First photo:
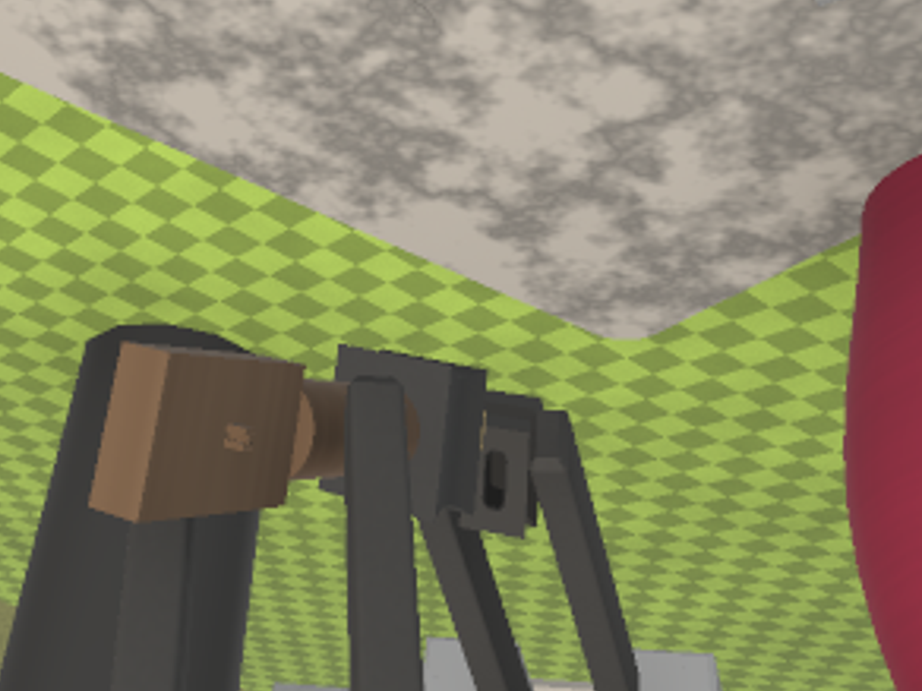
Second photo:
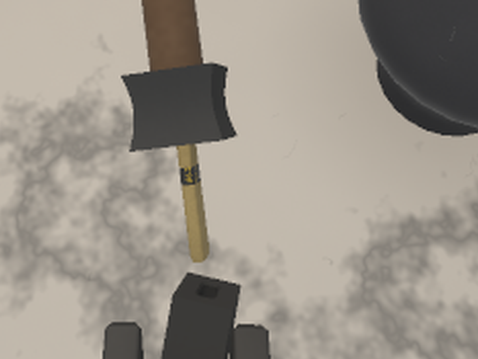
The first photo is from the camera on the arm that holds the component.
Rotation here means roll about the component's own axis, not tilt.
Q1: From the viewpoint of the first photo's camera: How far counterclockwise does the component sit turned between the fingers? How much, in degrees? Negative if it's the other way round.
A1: -10
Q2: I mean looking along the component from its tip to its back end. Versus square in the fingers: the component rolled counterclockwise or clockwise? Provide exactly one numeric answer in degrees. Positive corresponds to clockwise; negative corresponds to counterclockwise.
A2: -10
